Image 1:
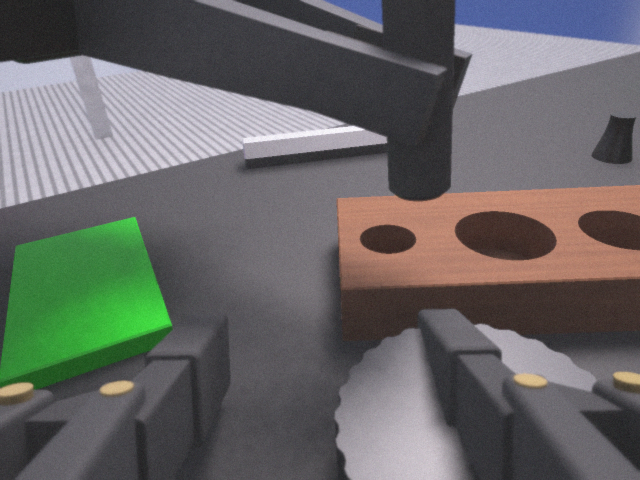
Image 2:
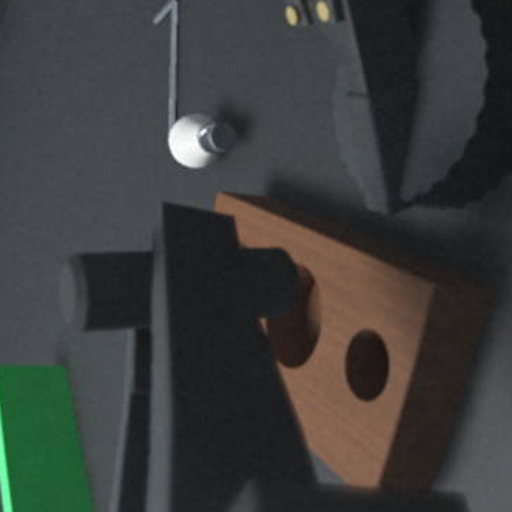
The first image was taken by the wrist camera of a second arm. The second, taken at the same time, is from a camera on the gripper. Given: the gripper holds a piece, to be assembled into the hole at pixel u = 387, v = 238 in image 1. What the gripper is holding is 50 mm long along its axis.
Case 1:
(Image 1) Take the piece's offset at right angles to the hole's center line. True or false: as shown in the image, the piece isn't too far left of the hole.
True

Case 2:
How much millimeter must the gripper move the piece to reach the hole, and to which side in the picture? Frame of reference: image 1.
8.3 mm to the left
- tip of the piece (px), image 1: (419, 192)
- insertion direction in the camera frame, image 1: [0.05, 0.85, 0.53]
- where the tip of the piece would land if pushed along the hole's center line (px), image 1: (414, 270)
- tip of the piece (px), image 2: (285, 281)

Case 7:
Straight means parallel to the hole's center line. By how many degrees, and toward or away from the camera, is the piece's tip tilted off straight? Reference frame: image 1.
4 degrees, toward the camera.
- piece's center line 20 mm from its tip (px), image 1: (418, 114)
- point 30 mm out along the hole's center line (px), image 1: (390, 148)
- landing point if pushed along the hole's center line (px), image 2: (370, 286)

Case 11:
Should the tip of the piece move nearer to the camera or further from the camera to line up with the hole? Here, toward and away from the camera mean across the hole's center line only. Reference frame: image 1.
further

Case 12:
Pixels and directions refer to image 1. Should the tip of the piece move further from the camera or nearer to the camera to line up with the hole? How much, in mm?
17.3 mm further
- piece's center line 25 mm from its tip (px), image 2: (183, 287)
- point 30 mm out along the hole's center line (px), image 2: (260, 366)
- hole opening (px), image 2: (366, 365)

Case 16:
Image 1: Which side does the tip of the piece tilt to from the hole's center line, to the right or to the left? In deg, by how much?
4 degrees right

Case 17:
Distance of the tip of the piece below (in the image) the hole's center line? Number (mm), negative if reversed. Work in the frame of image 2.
-19.1

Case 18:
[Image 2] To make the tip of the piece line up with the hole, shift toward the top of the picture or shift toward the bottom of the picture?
down

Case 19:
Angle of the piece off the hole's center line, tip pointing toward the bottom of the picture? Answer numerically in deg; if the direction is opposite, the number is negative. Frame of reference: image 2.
-6

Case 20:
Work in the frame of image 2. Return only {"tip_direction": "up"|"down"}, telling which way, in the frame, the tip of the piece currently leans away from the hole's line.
{"tip_direction": "up"}
